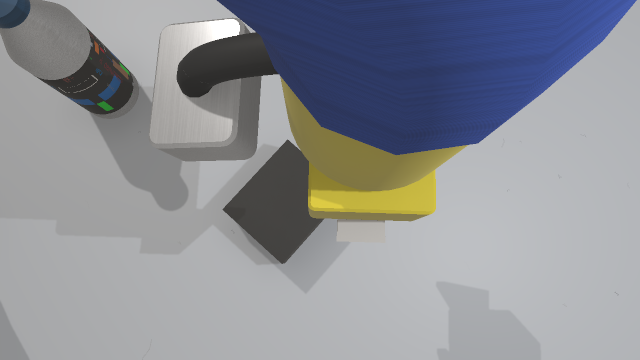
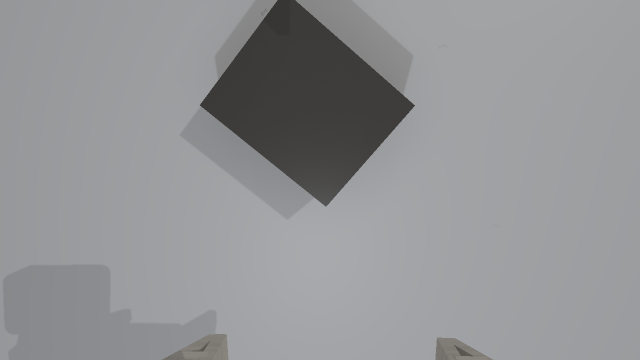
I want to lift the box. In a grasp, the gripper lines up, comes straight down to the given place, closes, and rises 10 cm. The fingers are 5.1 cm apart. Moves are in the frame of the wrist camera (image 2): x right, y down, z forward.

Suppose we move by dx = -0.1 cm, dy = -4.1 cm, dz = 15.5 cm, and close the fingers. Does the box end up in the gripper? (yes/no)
no

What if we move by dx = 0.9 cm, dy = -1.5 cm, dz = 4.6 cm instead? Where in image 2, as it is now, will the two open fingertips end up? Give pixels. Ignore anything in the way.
(280, 253) and (423, 255)

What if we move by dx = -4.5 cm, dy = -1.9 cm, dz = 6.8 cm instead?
(155, 234) and (278, 235)

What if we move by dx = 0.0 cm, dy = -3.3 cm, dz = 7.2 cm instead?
(266, 199) and (387, 200)

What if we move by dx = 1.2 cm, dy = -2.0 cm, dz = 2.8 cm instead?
(286, 246) and (449, 247)

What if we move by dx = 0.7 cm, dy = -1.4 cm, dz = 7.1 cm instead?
(283, 245) and (405, 246)
